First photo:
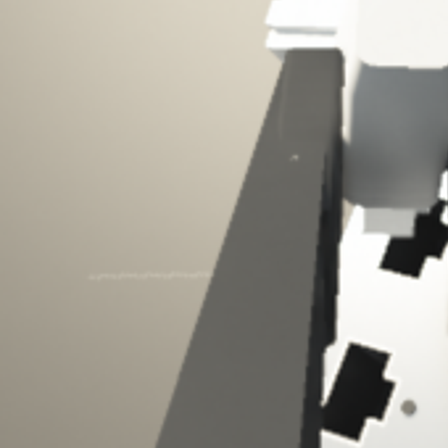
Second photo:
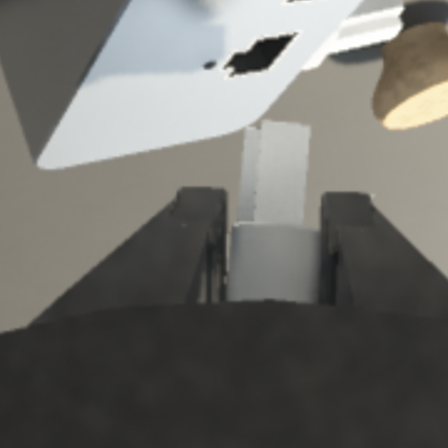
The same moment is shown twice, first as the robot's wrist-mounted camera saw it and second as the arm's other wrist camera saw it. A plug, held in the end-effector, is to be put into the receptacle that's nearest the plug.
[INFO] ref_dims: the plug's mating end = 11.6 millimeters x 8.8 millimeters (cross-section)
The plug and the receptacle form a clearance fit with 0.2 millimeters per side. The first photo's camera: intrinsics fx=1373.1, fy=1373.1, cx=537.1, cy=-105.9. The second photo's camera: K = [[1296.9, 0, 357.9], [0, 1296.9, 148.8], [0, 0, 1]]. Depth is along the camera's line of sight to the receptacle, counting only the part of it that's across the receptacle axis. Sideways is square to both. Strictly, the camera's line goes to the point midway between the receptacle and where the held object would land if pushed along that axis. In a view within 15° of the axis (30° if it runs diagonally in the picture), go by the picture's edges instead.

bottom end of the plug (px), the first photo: (388, 194)
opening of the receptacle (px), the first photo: (413, 234)
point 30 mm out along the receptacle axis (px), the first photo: (323, 148)
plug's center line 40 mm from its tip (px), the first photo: (403, 50)
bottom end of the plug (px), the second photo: (284, 135)
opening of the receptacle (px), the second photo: (262, 55)
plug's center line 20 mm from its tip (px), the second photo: (272, 273)
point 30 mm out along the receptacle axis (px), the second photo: (337, 246)
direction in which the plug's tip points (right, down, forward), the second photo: [0.06, -0.95, 0.32]
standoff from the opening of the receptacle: 12.2 mm
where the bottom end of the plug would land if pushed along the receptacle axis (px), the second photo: (254, 59)
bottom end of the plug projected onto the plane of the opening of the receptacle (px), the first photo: (421, 226)

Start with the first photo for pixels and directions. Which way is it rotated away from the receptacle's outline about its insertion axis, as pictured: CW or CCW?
CCW

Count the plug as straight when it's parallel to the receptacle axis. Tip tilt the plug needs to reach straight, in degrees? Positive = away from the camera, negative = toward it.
-18°

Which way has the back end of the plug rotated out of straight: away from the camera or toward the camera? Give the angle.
Toward the camera, 18°

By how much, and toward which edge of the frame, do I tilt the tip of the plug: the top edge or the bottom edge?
18° toward the top edge

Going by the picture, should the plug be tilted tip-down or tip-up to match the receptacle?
tip-up

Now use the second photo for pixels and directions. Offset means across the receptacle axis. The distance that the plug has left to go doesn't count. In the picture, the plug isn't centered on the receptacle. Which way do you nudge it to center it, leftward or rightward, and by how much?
Rightward, 1.3 mm

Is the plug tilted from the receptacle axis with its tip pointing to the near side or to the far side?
far side

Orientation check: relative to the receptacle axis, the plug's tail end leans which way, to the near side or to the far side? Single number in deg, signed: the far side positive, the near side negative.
-5
